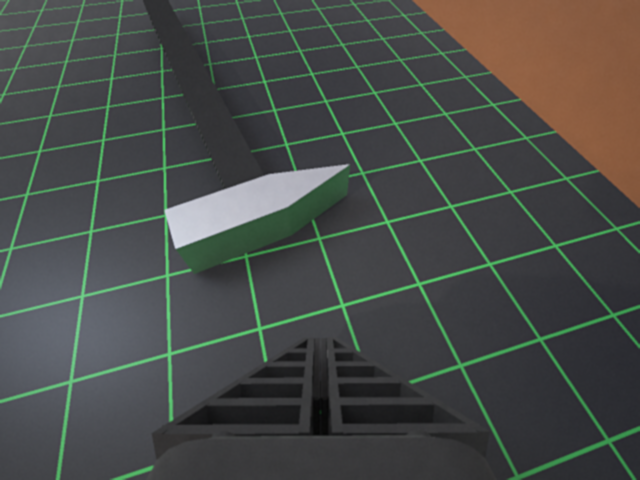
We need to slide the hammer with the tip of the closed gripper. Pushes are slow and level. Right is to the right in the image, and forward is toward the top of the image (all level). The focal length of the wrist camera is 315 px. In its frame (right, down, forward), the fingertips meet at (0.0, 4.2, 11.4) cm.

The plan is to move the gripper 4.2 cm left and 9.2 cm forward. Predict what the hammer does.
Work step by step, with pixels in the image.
The push goes from (320, 356) to (240, 174).
In the image, it goes mostly up.
The center of mass is at (239, 184).
The push's line passes through the center of mass.
Pushing up, through the center of mass, slides it with almost no turn.
Answer: It slides along with almost no turn.

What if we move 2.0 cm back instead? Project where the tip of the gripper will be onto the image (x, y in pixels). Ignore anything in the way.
(320, 420)
